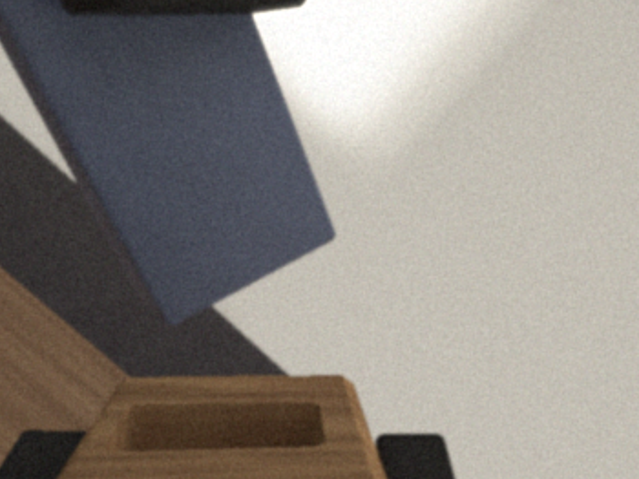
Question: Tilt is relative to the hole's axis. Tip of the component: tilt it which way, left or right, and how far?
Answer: 22° to the left
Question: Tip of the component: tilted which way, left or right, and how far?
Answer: 22° to the right
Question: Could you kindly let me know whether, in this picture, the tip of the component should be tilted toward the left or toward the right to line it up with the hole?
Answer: The tip should be tilted toward the left.
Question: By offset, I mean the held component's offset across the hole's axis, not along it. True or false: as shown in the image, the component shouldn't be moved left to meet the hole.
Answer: False
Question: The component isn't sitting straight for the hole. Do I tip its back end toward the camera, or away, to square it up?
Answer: Away
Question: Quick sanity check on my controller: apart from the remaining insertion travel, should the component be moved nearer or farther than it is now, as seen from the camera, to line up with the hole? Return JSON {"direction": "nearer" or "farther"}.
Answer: {"direction": "nearer"}
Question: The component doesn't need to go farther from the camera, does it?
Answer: No, it doesn't.
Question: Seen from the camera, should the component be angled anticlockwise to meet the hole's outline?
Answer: No
